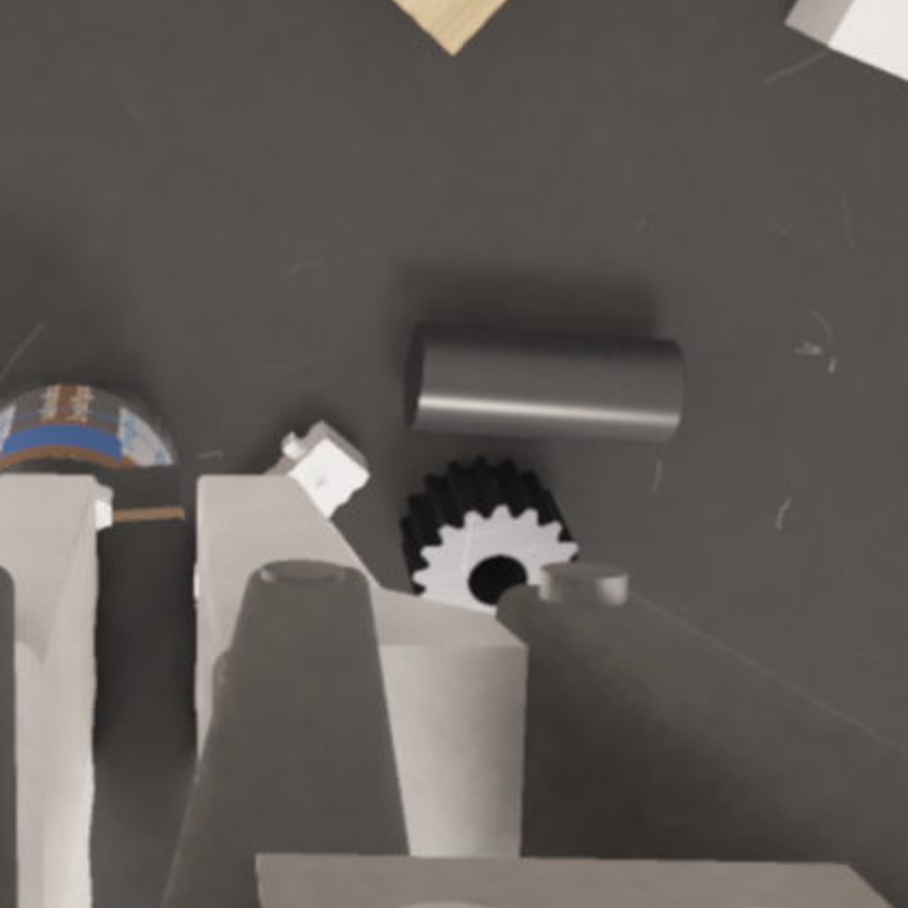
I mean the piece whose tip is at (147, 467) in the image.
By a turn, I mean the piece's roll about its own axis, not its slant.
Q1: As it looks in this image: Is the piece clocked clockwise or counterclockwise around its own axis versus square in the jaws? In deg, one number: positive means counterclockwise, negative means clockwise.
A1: 12.4

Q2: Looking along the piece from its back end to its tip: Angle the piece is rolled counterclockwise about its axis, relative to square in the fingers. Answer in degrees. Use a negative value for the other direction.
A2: 12.4

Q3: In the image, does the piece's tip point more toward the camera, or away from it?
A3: away

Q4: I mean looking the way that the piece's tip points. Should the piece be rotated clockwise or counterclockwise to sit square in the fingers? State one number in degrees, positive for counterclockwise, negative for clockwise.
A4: -12.4
